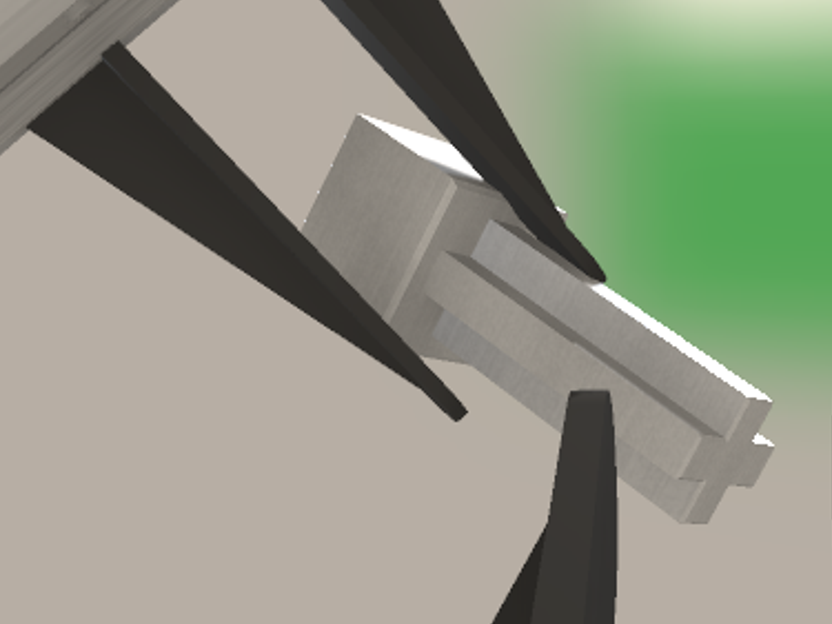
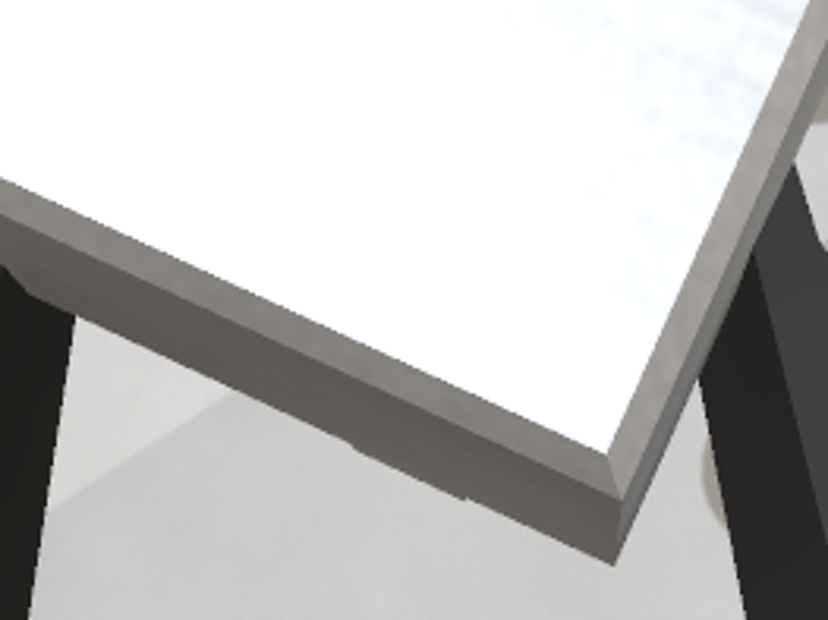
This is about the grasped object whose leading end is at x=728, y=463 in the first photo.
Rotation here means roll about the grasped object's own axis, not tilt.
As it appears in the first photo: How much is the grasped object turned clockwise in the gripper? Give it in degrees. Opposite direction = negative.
-26
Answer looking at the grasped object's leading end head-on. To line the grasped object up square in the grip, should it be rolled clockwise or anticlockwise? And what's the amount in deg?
26° clockwise
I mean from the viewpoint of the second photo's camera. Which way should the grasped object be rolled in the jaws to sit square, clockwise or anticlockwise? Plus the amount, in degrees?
26° anticlockwise
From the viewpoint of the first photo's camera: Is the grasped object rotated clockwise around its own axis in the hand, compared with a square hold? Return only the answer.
No
